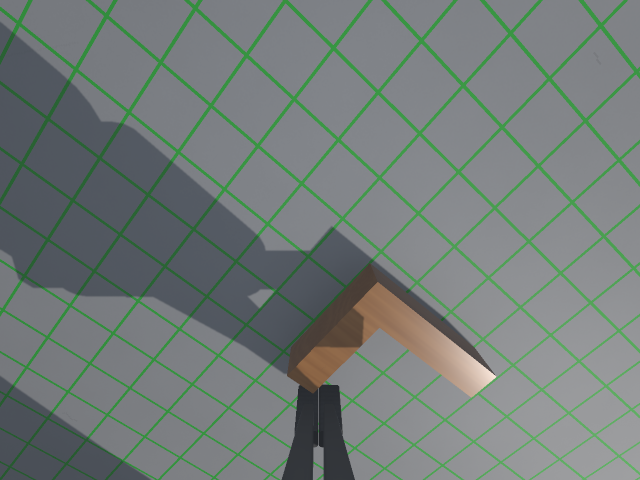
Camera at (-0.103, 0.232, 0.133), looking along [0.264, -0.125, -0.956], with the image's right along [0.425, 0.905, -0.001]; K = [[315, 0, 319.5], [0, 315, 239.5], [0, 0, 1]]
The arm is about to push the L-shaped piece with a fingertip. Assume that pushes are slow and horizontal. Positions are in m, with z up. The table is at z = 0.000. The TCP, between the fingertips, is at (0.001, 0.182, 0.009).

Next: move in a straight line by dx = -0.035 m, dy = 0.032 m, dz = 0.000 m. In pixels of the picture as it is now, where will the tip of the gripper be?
(349, 309)

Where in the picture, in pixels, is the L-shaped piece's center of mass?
(386, 332)

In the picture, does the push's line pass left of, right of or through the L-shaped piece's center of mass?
Left of it

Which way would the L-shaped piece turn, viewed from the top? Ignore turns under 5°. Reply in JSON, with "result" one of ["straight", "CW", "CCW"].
{"result": "CW"}

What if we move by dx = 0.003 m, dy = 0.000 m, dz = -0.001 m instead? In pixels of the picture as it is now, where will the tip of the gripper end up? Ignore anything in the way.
(321, 395)
